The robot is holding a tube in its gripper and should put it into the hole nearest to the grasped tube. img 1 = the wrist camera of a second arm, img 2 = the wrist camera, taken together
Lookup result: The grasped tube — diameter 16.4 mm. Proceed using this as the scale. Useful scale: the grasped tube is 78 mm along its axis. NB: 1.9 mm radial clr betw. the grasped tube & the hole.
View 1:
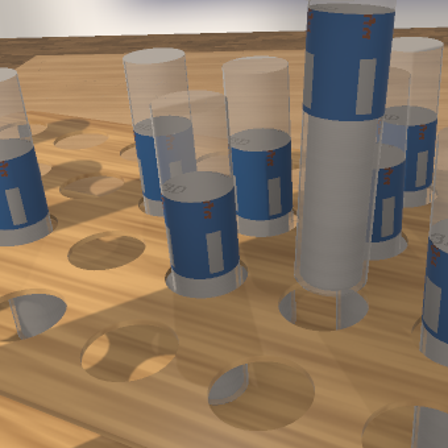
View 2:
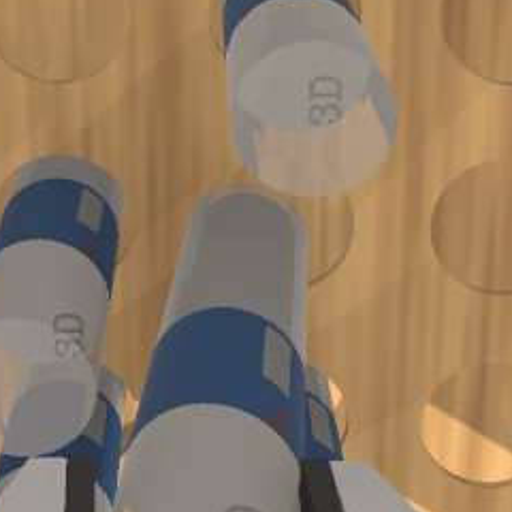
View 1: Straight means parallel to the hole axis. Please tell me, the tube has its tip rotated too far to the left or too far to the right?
Too far to the left.
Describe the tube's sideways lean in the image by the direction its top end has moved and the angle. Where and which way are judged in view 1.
Right, 4°
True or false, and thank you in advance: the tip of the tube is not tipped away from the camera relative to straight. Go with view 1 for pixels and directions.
True
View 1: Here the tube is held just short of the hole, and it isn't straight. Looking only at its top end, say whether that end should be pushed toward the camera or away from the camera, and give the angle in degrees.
Toward the camera, 4°
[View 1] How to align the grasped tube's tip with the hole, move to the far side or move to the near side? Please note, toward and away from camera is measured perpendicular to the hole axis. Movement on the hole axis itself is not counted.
near side
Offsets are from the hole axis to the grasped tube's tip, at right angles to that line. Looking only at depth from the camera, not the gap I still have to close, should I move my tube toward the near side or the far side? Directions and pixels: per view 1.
Toward the near side.
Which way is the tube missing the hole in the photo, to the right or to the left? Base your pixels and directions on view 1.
It's missing it to the right.
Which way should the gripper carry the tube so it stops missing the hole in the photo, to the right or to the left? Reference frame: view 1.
It should carry it to the left.
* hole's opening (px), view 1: [323, 303]
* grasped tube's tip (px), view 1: [330, 279]
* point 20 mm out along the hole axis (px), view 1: [322, 224]
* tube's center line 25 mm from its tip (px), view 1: [338, 176]
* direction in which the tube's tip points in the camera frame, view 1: [-0.03, 0.91, 0.42]
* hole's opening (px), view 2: [280, 225]
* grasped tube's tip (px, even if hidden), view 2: [247, 236]
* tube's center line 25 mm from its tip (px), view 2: [235, 319]
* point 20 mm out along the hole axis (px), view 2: [291, 292]
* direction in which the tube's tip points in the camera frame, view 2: [0.16, -0.20, 0.97]
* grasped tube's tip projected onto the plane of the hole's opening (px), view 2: [246, 226]
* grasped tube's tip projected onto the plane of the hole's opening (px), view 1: [330, 291]
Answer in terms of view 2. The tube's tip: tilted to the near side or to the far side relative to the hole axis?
far side
